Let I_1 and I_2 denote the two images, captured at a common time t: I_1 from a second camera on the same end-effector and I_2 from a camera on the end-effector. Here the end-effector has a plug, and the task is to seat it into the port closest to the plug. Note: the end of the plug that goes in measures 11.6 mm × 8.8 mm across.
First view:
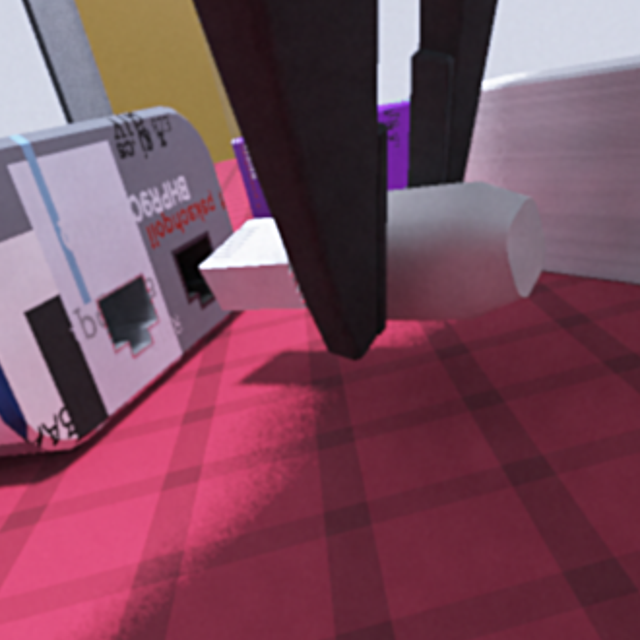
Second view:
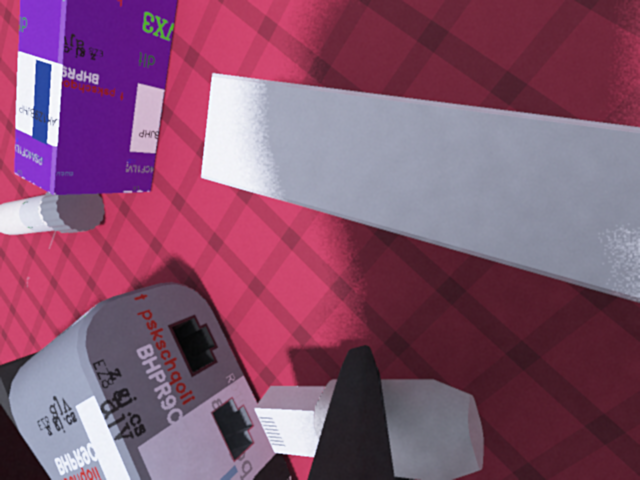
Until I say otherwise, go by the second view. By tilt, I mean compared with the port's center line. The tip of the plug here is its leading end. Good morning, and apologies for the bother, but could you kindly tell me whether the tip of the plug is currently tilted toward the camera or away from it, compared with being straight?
Toward

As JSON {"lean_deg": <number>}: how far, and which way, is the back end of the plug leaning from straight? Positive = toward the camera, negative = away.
{"lean_deg": -6}

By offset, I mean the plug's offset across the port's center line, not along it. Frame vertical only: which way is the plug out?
Toward the bottom

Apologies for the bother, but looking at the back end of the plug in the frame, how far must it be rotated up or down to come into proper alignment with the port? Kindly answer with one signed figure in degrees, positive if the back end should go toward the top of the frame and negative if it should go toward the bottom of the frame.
+17°

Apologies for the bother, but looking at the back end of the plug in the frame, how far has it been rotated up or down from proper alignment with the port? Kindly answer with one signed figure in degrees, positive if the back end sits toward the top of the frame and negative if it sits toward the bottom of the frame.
-17°

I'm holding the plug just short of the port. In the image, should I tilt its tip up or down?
Down

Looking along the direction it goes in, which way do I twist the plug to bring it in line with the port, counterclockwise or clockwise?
Twist it 15° clockwise.

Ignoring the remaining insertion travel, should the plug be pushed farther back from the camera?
Yes.
